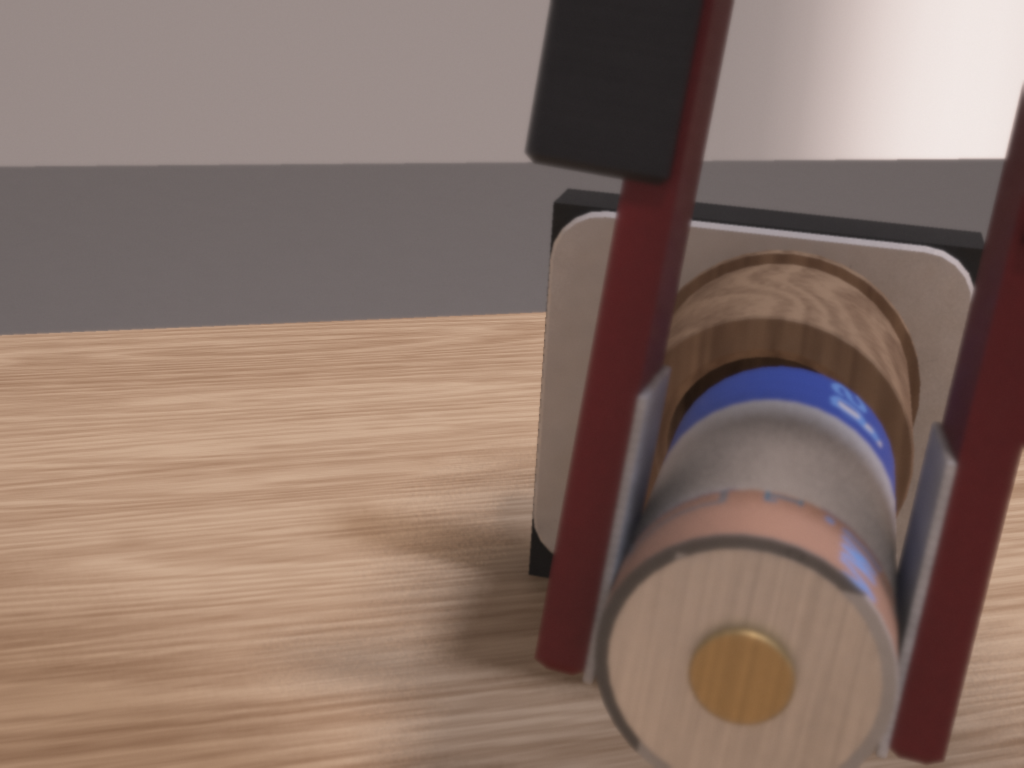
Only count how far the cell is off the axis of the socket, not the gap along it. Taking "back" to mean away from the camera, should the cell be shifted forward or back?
back

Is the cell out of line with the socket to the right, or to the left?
right
